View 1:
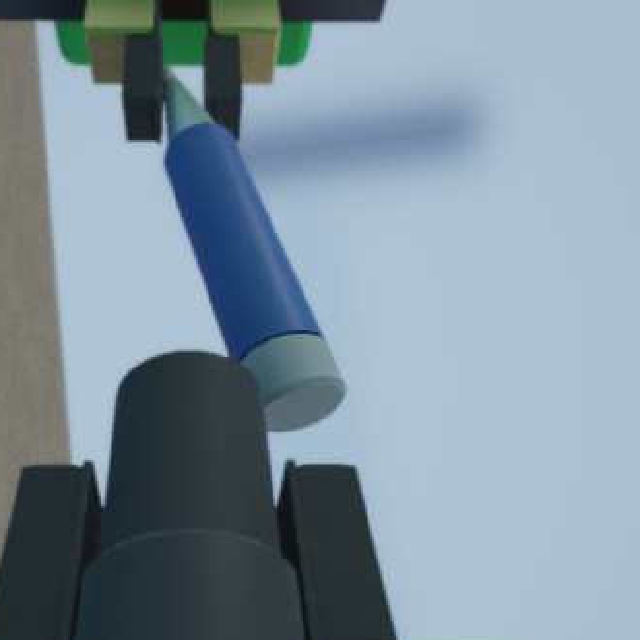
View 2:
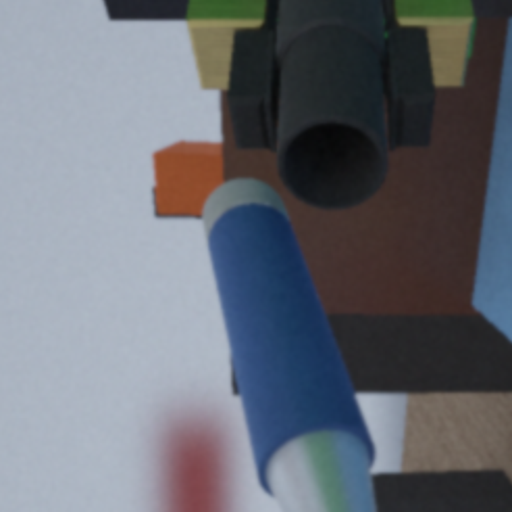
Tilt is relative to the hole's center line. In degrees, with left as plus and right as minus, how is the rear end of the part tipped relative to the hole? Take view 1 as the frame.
+12°

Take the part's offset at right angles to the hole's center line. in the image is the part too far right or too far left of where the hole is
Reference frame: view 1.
too far right

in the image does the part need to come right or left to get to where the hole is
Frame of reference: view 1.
left

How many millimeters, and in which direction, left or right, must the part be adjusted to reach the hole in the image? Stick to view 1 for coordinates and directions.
18.5 mm, left

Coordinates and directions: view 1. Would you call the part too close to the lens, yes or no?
No

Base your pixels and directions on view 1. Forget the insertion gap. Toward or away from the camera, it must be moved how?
Toward the camera

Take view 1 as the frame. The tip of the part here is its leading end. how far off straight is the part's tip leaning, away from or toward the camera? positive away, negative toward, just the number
+14°

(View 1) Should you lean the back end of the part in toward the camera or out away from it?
away
